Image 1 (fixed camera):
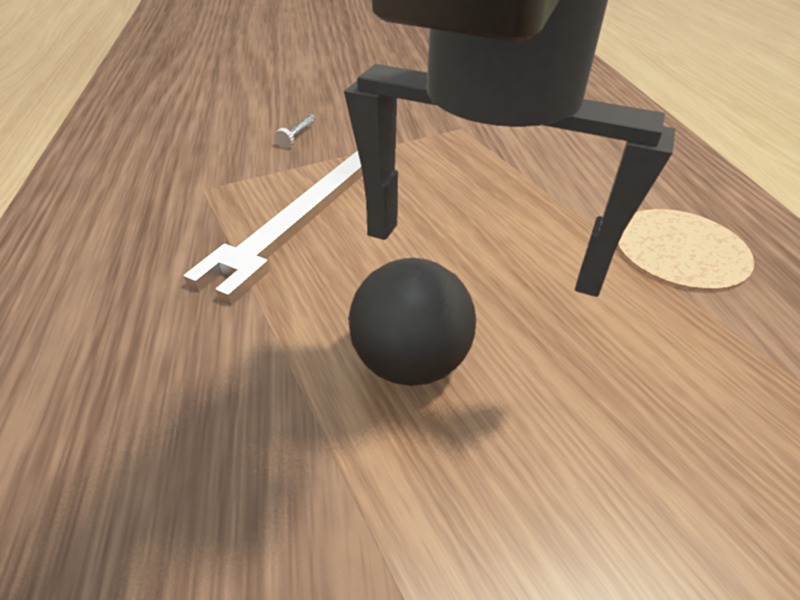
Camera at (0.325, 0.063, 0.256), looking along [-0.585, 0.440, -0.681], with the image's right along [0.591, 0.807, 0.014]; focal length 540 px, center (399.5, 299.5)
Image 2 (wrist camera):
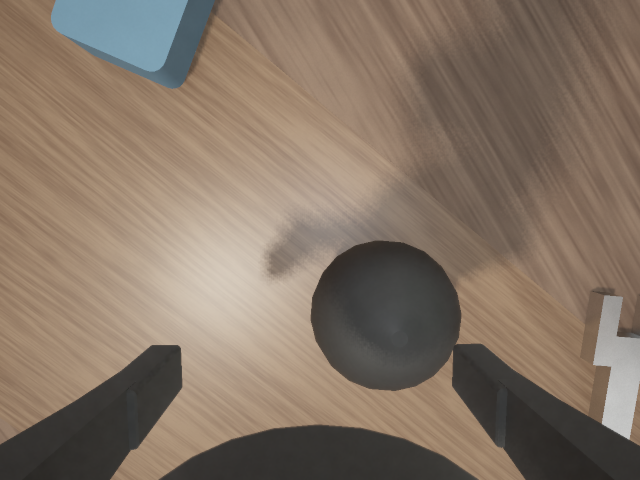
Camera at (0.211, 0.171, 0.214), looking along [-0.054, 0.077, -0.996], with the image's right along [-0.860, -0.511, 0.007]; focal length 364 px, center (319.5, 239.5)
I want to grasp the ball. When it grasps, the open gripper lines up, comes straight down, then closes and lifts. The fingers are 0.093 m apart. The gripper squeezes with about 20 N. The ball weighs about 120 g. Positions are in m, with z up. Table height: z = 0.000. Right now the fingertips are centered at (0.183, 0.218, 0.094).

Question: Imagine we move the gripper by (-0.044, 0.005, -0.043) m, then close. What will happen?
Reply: It slips out as the fingers close.
